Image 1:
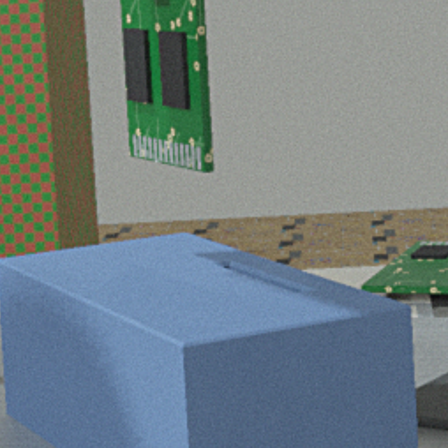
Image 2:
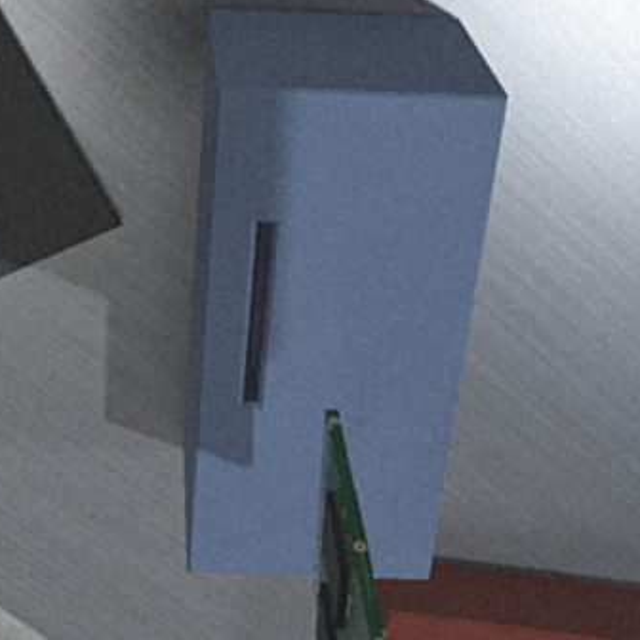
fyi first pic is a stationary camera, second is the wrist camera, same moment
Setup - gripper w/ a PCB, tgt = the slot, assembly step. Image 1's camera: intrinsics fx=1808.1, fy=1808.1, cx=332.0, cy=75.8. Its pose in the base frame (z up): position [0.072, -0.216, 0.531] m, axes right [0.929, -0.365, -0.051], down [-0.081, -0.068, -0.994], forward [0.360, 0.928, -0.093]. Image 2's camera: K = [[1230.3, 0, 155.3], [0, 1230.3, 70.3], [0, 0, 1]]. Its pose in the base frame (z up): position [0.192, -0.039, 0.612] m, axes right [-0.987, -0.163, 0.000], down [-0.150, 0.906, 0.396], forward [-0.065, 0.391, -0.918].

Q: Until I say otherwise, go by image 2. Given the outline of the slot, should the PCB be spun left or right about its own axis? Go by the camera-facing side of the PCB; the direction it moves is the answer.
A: right

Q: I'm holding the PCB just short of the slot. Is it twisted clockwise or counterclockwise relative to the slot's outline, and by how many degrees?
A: Counterclockwise, 2 degrees.

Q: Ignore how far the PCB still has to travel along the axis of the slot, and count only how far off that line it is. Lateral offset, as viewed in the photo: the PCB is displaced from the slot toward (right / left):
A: Right

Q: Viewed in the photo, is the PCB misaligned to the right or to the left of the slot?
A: Right

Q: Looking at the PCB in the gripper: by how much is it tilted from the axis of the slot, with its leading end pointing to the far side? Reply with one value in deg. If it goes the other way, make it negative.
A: 0

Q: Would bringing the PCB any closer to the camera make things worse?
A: No

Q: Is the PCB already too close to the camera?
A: No
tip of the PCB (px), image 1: (170, 164)
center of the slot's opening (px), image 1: (262, 276)
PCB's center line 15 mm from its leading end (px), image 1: (165, 73)
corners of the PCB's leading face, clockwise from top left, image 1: (129, 156), (138, 155), (214, 172), (205, 173)
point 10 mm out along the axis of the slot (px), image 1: (258, 214)
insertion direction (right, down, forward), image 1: [0.05, 0.99, 0.09]
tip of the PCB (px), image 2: (325, 499)
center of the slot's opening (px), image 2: (257, 317)
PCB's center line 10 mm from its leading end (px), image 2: (335, 559)
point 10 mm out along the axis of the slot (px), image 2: (263, 363)
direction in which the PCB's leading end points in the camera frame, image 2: [0.00, -0.40, 0.92]
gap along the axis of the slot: 17.5 mm
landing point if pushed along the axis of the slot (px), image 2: (309, 409)
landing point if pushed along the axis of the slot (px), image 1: (176, 269)

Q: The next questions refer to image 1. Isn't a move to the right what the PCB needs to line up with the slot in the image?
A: Yes

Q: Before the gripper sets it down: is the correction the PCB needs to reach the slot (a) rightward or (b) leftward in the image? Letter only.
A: a
